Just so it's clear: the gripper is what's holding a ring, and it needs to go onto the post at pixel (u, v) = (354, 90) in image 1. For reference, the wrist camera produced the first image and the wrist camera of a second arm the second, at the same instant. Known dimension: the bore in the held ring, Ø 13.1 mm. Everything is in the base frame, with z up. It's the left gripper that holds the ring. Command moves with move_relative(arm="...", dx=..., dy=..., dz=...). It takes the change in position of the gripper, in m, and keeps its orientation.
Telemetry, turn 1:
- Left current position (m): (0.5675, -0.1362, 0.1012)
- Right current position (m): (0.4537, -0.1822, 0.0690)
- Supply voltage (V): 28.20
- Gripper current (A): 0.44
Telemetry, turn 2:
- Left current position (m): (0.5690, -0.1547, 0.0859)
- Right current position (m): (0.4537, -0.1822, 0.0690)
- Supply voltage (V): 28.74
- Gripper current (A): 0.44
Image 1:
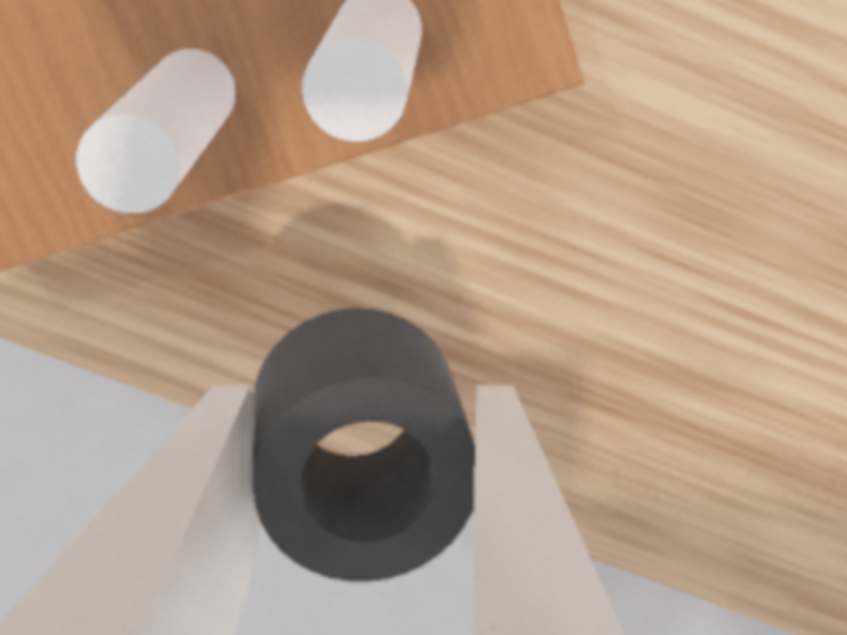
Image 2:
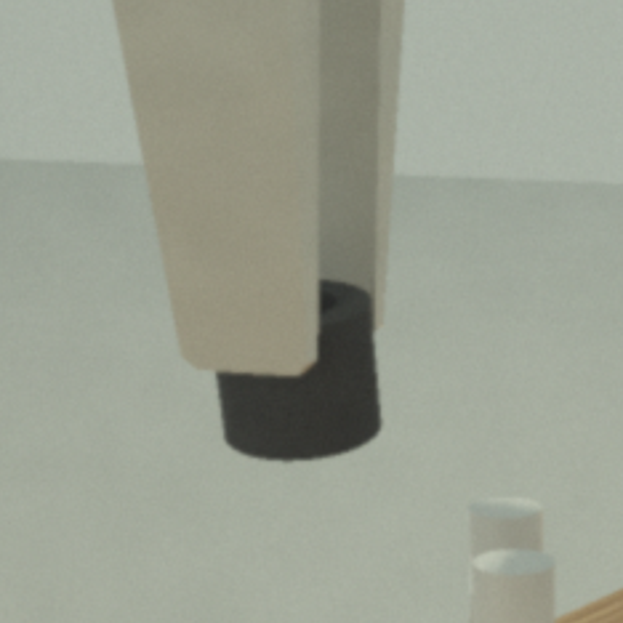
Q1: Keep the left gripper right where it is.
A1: move_relative(arm="left", dx=0.0000, dy=0.0000, dz=0.0000)

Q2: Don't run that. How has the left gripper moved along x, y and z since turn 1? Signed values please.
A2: (0.0015, -0.0185, -0.0153)

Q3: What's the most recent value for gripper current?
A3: 0.44 A

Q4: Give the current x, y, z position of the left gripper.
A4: (0.5690, -0.1547, 0.0859)
